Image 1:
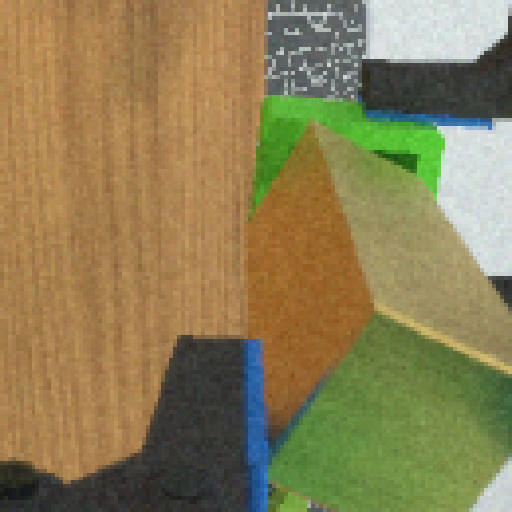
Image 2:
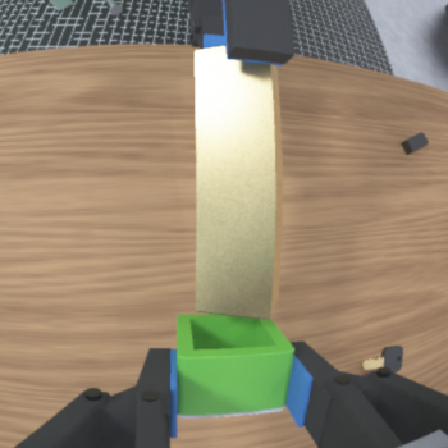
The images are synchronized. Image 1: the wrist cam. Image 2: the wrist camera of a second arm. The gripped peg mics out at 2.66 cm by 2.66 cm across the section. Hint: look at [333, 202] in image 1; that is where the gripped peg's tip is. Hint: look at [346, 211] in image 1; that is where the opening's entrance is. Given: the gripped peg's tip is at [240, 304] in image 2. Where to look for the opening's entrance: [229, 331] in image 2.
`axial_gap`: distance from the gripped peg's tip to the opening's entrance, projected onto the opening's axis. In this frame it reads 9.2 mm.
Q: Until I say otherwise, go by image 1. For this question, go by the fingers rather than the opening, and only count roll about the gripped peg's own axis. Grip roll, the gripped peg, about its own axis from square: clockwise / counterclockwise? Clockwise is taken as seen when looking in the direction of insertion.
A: clockwise

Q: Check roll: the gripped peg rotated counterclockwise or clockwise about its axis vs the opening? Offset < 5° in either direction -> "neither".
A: clockwise

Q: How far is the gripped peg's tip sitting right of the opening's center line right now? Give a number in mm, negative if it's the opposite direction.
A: -1.9

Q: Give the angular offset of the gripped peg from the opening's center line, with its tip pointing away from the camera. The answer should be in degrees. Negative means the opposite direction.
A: 0

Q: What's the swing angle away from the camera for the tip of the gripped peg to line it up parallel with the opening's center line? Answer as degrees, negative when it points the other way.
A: 0

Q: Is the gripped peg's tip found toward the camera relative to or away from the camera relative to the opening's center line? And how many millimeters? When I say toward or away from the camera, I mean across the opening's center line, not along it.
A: toward, 5.8 mm
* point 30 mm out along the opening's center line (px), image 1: [363, 259]
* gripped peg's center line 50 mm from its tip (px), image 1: [363, 296]
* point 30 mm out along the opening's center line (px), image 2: [232, 253]
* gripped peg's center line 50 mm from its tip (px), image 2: [243, 171]
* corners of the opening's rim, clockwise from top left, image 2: [189, 318], [257, 316], [276, 345], [193, 349]
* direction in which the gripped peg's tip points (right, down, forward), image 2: [0.00, 1.00, 0.03]
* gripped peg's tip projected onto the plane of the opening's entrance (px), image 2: [239, 326]
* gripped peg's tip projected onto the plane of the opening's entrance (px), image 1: [329, 190]
